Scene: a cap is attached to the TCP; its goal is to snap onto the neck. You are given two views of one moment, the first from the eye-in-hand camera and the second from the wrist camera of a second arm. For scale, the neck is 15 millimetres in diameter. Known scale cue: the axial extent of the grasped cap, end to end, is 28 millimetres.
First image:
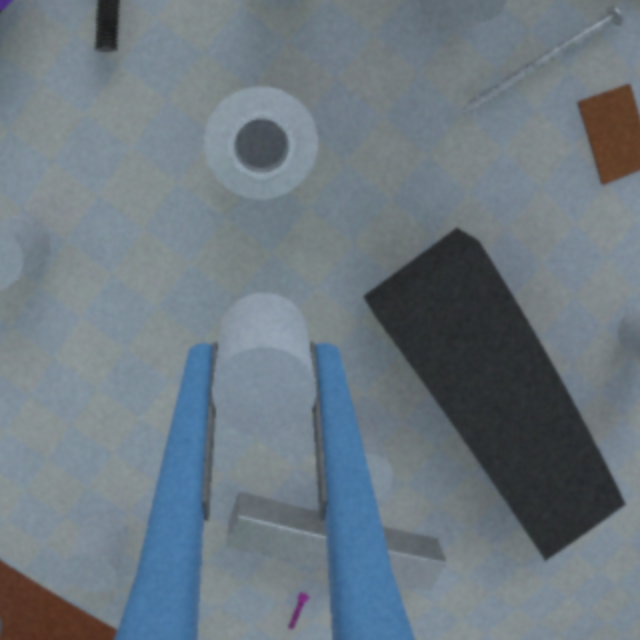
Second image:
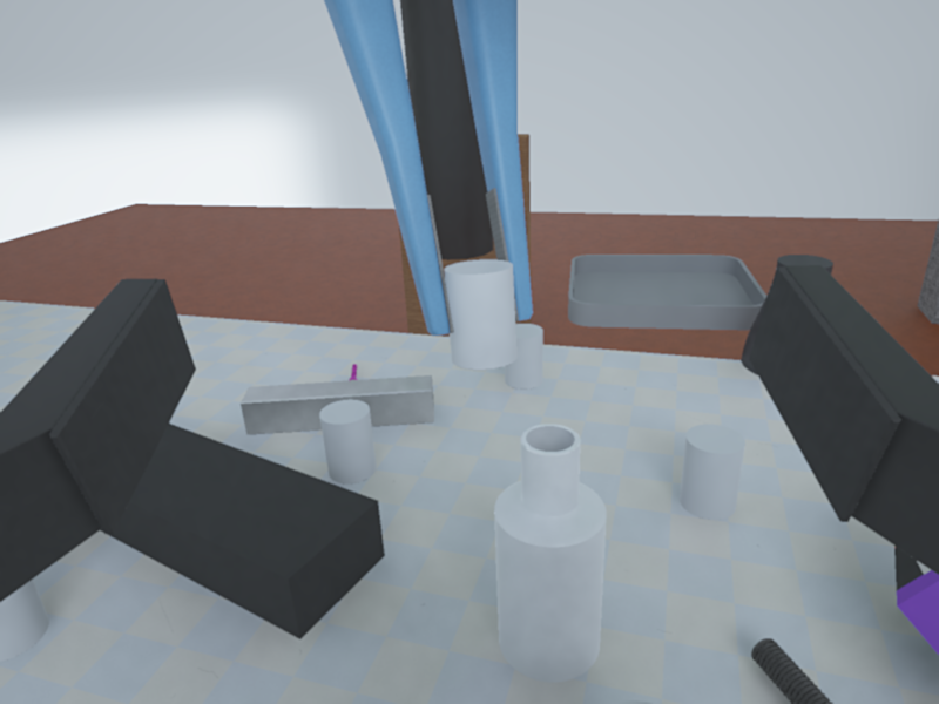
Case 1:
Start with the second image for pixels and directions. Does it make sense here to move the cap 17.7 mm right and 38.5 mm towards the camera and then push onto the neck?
No. Swing the cap's tail end 5 deg towards the camera, pivoting on its leading end. Then make that move, and guide it straight on.
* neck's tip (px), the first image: x=261, y=146
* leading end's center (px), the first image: x=263, y=332
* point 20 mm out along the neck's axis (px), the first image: x=262, y=149
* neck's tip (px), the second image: x=550, y=438
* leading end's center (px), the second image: x=484, y=358
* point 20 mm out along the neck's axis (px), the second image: x=550, y=366
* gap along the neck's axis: 4.4 mm
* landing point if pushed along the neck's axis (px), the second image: x=484, y=371
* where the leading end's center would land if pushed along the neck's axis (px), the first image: x=263, y=326
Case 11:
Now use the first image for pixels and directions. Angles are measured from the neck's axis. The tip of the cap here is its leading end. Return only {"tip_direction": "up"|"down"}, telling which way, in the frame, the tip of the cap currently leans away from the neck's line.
{"tip_direction": "up"}
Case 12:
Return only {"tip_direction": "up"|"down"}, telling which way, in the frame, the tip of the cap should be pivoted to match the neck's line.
{"tip_direction": "down"}
